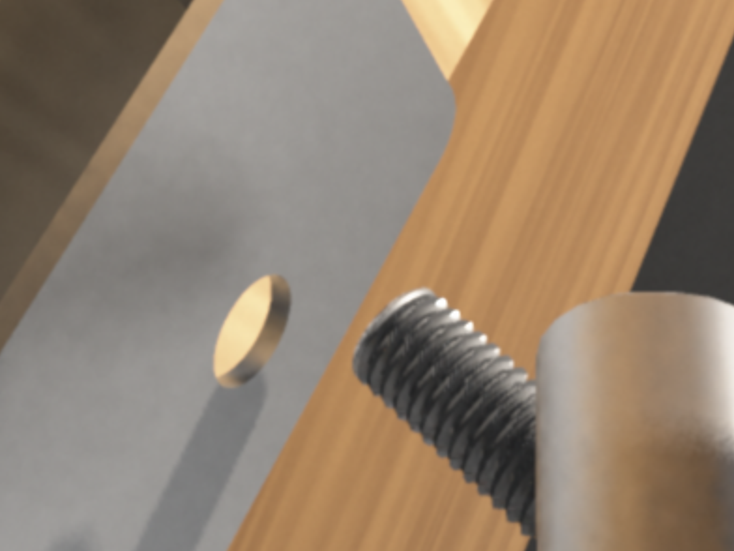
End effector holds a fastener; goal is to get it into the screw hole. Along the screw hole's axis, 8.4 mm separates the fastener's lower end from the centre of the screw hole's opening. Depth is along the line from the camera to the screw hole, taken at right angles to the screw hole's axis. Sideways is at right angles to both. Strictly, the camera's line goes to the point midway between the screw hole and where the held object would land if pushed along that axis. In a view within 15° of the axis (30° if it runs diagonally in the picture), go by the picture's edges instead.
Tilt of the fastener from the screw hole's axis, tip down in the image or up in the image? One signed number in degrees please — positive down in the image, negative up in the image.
-15.4
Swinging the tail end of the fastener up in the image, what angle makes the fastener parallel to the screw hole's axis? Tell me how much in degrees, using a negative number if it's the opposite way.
15.4
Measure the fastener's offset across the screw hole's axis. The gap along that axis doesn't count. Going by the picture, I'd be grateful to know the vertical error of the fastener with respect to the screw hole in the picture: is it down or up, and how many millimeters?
Up, 4 mm
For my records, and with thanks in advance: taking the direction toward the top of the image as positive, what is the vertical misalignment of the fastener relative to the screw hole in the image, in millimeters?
+4 mm
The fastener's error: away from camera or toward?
Away from the camera.
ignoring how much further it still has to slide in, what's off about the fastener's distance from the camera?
it's too far
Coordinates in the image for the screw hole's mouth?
[253, 331]
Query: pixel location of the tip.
[392, 331]
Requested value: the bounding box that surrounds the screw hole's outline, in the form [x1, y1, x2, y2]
[214, 274, 290, 387]
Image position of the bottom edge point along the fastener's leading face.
[356, 375]
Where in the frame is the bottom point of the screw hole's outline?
[225, 387]
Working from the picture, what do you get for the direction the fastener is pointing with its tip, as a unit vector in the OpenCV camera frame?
[-0.72, -0.54, 0.43]
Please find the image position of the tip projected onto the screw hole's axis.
[354, 380]
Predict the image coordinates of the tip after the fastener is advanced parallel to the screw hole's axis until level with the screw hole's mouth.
[293, 285]
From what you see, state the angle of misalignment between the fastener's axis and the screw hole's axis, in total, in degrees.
15.5
